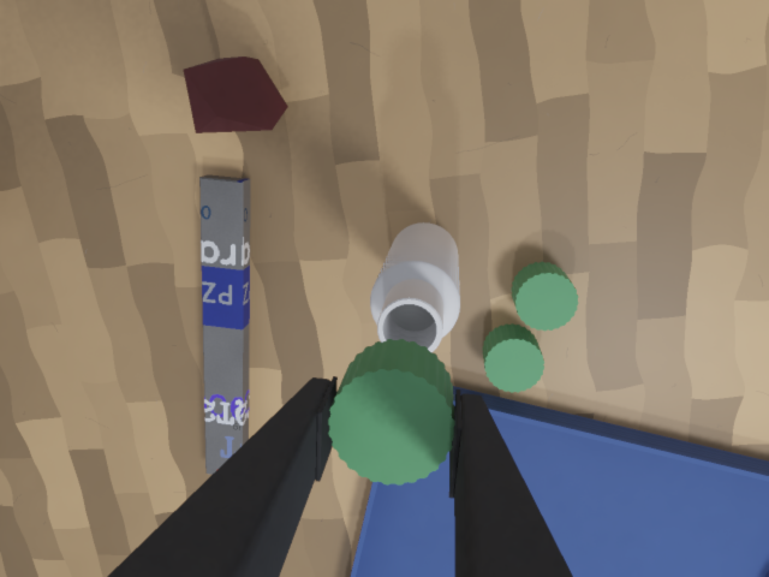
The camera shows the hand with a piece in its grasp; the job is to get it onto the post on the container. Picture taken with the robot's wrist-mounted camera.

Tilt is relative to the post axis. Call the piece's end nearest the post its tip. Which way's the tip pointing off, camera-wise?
Away from the camera.
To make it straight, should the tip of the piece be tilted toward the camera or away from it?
The tip should be tilted 3.7° toward the camera.
